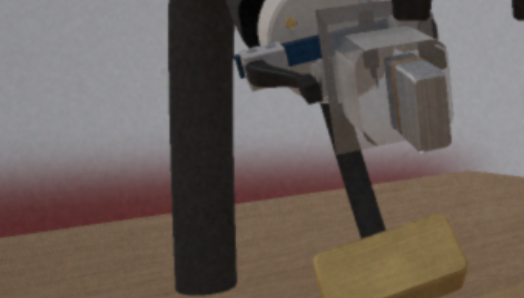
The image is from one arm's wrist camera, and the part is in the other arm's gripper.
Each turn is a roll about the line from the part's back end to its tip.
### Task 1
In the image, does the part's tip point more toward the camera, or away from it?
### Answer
toward
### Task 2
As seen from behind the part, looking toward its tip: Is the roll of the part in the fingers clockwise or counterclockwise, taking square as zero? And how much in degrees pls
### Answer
counterclockwise, 5 deg
